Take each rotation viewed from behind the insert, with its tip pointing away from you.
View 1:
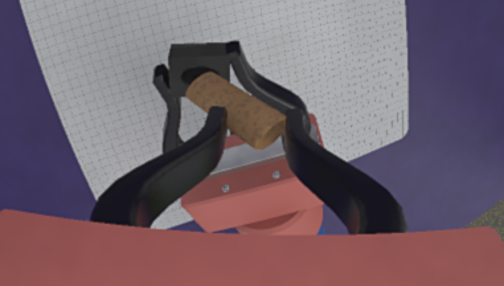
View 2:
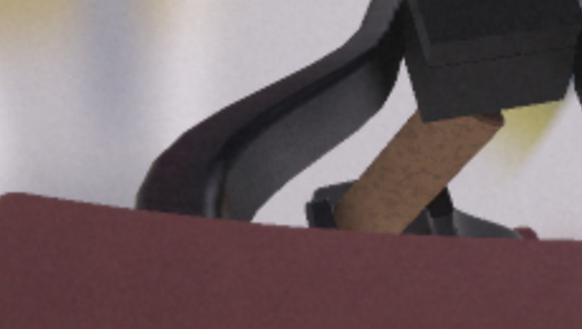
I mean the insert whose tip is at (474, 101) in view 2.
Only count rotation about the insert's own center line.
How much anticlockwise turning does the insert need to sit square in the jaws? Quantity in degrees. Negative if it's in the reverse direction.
-27
